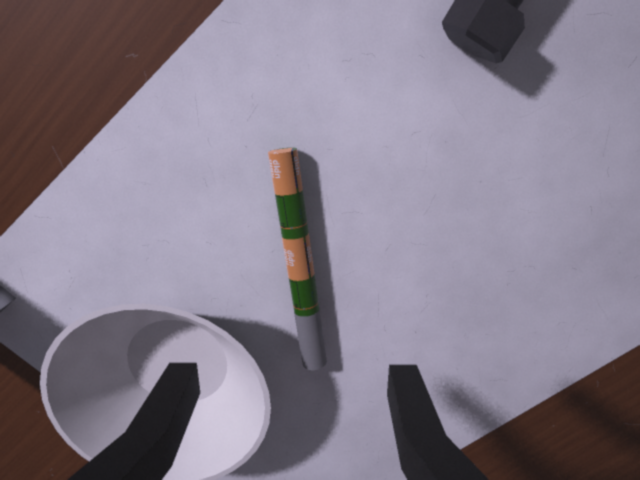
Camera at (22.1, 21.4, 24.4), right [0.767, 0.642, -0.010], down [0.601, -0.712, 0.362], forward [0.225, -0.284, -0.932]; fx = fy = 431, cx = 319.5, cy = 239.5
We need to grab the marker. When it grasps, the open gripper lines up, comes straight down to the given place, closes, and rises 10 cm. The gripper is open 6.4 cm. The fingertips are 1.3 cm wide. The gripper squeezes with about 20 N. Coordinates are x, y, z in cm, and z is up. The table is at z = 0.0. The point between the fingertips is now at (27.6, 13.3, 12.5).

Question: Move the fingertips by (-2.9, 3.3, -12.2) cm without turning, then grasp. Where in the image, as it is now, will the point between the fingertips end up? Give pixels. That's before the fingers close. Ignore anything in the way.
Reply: (303, 173)

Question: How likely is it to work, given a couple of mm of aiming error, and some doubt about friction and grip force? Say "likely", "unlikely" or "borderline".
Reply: likely

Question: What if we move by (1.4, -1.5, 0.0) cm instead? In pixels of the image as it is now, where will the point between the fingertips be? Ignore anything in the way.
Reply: (297, 427)

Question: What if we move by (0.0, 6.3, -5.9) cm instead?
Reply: (394, 195)

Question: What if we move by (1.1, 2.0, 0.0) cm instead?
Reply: (356, 360)

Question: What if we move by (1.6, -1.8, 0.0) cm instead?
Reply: (297, 433)

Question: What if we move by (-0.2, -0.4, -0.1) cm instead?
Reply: (283, 380)

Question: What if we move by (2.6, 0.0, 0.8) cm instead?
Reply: (352, 436)

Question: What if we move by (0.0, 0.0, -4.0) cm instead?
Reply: (299, 316)
